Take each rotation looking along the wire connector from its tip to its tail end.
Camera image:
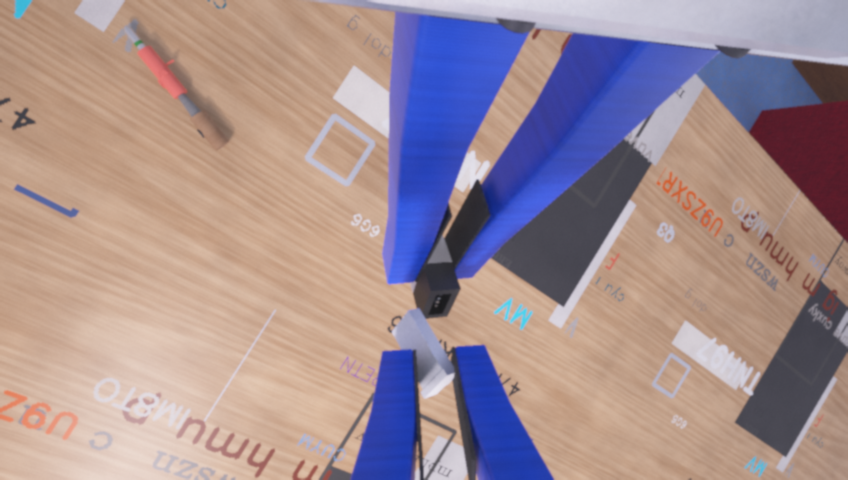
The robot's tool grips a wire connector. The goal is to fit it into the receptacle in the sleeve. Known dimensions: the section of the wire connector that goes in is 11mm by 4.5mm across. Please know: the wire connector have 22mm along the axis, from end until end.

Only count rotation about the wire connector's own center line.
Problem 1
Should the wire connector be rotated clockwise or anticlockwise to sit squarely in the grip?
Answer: clockwise
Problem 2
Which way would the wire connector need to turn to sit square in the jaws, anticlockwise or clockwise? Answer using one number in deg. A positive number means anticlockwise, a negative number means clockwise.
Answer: -33
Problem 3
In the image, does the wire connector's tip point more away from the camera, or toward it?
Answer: away
